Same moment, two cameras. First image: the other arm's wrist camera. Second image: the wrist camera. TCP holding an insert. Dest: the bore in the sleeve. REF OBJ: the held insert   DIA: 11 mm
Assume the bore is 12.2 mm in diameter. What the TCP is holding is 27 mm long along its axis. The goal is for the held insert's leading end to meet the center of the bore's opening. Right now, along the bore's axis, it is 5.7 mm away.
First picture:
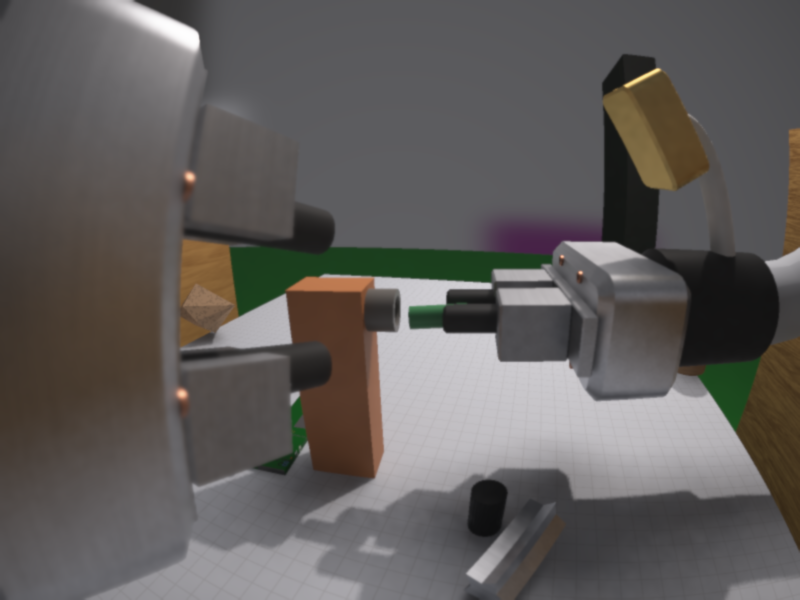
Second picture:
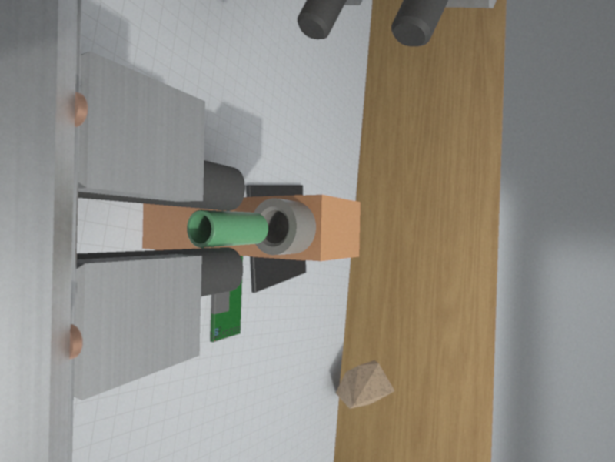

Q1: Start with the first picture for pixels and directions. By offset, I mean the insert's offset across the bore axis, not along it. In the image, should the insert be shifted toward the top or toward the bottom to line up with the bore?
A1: Toward the top
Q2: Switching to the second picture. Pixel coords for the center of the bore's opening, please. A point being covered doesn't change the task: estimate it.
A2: (272, 226)
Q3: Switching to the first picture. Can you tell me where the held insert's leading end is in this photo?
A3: (410, 317)
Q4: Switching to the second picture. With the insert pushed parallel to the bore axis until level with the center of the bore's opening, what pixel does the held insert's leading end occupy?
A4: (264, 228)
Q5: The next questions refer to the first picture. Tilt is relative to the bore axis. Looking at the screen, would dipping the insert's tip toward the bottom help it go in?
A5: No
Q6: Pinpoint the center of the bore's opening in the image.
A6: (397, 310)
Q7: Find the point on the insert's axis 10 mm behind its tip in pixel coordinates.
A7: (431, 316)
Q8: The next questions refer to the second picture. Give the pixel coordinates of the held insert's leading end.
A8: (254, 228)
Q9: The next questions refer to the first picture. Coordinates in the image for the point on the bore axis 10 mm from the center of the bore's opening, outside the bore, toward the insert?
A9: (418, 311)
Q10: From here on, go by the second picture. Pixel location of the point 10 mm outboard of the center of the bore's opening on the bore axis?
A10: (255, 226)
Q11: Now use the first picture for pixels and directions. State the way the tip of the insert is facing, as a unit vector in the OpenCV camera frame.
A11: [-0.98, 0.05, 0.17]
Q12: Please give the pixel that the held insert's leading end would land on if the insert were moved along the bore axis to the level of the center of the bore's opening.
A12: (397, 317)
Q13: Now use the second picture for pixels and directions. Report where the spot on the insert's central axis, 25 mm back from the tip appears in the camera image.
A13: (204, 228)
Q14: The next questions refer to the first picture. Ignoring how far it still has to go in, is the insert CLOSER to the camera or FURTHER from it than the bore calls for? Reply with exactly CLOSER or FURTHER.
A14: FURTHER
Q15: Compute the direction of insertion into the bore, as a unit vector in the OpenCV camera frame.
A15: [-0.98, -0.02, 0.17]
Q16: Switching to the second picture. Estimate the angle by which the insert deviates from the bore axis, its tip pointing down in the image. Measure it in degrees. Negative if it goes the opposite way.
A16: -1
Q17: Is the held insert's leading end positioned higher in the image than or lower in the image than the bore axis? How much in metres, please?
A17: Lower, 0.0007 m
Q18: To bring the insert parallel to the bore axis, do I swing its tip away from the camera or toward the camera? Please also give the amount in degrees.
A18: Toward, 4°
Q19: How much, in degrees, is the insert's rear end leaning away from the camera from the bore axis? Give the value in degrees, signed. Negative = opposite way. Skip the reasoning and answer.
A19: -4
